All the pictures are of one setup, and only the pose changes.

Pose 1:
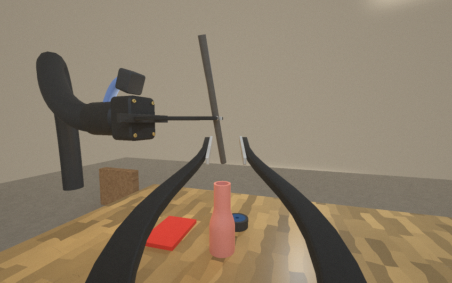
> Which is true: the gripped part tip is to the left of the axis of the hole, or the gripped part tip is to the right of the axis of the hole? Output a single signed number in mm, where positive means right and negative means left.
+1.6
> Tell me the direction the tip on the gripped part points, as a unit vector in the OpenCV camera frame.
[0.13, 0.86, 0.50]
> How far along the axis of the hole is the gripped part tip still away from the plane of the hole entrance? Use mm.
28.0 mm

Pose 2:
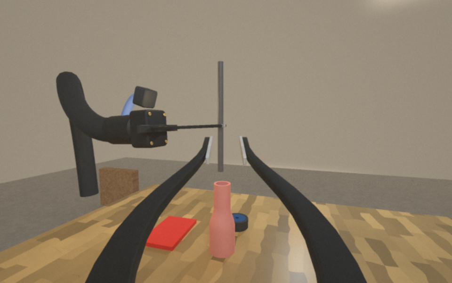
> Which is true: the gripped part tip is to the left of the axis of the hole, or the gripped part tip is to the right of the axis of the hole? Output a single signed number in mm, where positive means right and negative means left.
-2.3
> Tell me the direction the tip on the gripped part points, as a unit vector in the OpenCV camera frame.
[0.00, 1.00, 0.03]
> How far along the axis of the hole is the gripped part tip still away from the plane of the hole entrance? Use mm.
12.3 mm

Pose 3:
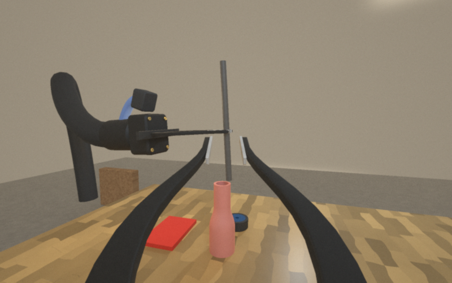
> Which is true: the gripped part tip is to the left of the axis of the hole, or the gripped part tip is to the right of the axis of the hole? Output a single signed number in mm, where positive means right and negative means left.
+8.9
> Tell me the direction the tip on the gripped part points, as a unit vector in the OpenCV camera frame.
[0.05, 0.99, 0.09]
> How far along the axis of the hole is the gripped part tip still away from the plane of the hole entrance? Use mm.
5.5 mm

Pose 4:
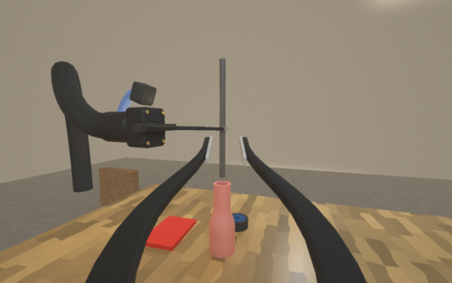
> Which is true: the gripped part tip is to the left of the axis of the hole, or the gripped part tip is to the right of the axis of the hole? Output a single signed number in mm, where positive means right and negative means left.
0.0
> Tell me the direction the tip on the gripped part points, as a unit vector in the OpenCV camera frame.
[0.00, 1.00, 0.09]
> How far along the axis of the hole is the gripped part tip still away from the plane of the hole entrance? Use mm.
8.7 mm

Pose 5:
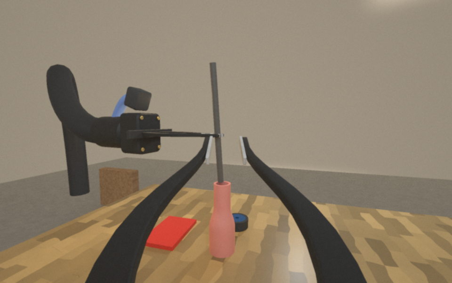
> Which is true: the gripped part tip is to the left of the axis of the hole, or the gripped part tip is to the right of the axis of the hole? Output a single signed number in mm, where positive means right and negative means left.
-2.1
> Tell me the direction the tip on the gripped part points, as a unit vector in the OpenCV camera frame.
[0.05, 0.97, 0.24]
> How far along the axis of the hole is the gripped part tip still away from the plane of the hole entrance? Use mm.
1.2 mm

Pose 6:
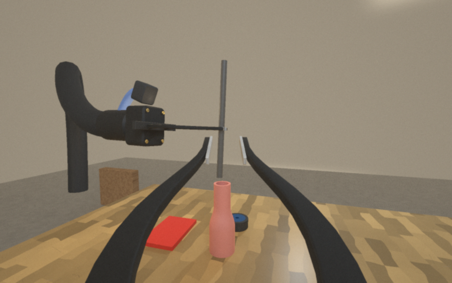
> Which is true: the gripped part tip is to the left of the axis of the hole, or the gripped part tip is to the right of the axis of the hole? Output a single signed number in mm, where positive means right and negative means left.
-3.7
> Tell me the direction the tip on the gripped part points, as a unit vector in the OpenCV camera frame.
[-0.04, 1.00, 0.04]
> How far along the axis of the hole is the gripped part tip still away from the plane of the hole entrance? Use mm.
8.6 mm

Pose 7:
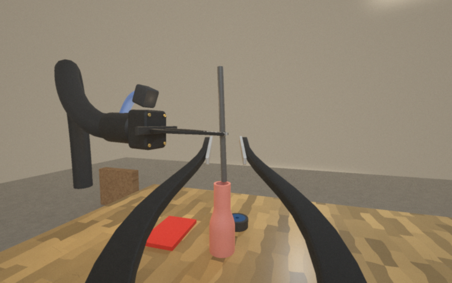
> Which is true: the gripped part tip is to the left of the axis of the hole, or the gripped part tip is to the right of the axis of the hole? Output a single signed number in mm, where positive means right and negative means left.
+2.6
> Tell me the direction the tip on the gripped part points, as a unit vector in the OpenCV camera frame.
[0.03, 1.00, 0.08]
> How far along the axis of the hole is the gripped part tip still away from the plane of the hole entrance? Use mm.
1.3 mm

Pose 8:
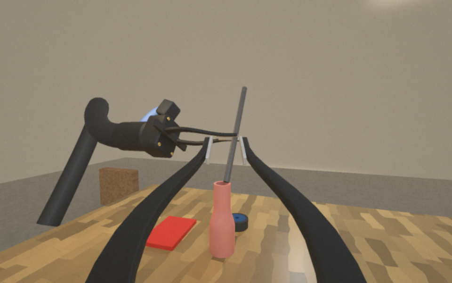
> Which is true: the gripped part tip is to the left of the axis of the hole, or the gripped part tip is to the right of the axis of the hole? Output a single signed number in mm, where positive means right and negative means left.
+5.2
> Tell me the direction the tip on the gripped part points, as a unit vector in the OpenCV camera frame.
[-0.19, 0.89, -0.42]
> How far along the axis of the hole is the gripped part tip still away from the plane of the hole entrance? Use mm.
6.3 mm
